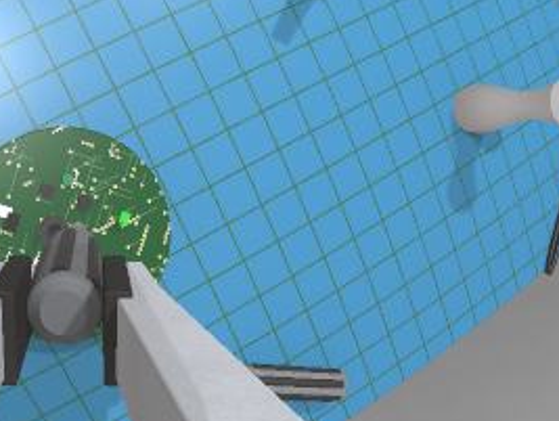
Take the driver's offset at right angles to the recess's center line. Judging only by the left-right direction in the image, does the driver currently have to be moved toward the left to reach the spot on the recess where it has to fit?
Yes

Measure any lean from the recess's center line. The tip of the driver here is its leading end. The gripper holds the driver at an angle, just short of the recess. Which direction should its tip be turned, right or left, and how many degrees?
Left, 9 degrees

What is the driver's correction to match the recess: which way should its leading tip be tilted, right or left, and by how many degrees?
Left, 9 degrees

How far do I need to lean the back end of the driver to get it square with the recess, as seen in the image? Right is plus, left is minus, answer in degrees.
9°

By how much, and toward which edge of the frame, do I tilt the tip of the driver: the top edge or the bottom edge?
4° toward the bottom edge

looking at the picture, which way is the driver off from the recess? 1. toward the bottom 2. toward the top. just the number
2

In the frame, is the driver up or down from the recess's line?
It's up from the line in the frame.

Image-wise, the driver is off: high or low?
High
